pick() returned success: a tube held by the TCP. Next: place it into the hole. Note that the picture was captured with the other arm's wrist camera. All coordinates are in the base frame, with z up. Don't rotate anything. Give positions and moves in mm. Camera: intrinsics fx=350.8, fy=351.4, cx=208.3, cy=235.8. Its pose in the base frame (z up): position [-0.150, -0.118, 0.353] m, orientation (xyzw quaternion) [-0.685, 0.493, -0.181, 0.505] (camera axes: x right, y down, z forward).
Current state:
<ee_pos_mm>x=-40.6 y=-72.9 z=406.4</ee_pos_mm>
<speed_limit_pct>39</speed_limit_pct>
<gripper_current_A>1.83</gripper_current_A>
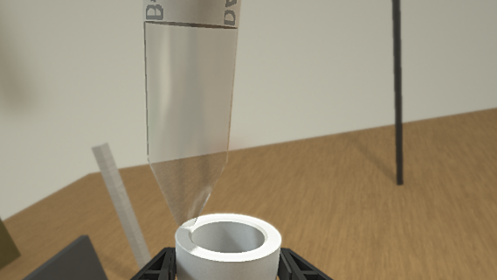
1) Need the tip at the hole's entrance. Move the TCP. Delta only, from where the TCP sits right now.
x=11.5 y=-10.6 z=-11.3
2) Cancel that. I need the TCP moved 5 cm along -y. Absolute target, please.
x=-40.6 y=-122.9 z=406.4
